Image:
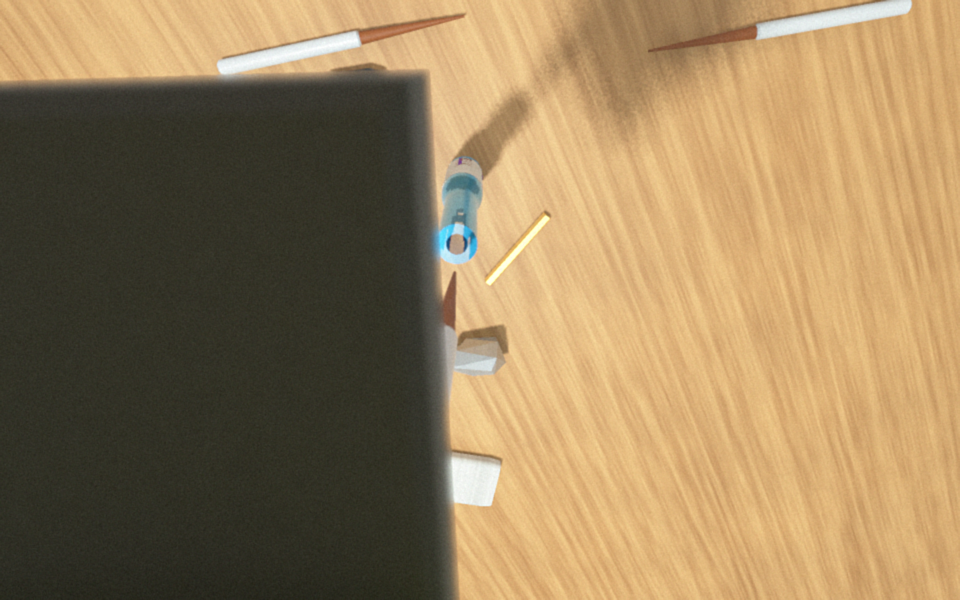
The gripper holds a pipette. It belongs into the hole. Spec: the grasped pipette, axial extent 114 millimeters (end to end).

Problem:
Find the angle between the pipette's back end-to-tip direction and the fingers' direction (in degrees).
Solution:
4 degrees

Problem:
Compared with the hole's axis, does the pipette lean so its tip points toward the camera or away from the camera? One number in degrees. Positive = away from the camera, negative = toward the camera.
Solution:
3

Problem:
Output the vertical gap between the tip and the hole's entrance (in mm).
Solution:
14 mm

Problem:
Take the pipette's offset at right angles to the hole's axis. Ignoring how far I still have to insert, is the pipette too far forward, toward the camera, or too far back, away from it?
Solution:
It's too far back.

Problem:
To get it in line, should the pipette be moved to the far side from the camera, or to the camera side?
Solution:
To the camera side, 4 mm.

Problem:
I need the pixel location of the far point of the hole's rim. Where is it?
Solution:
(455,254)

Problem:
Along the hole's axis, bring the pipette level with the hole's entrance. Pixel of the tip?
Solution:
(456,257)

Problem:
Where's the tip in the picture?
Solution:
(454,272)

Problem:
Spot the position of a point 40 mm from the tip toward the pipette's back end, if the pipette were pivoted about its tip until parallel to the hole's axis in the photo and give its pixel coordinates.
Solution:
(448,333)

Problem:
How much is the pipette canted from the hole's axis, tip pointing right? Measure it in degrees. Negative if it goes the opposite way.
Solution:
1

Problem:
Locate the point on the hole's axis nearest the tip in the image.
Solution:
(455,259)

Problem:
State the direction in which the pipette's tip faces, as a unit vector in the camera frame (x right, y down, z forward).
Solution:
[0.01, -0.34, 0.94]

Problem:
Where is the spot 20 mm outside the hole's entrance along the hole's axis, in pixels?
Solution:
(454,266)

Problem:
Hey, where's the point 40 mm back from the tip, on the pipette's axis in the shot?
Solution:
(445,324)

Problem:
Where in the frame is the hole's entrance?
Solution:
(456,244)
